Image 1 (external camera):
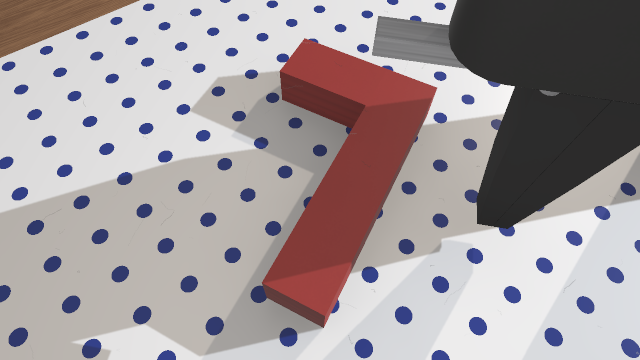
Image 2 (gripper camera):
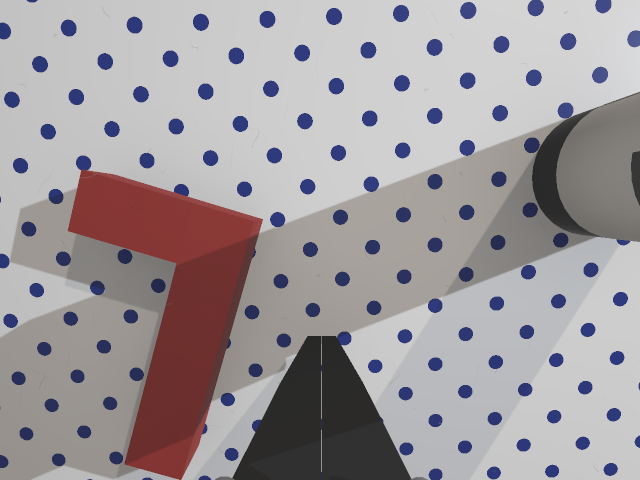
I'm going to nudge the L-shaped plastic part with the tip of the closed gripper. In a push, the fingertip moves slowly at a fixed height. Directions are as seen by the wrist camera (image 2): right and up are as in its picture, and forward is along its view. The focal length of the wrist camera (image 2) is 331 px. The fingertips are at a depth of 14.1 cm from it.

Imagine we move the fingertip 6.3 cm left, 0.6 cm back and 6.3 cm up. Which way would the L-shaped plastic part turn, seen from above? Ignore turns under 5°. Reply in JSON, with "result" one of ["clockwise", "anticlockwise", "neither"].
{"result": "anticlockwise"}
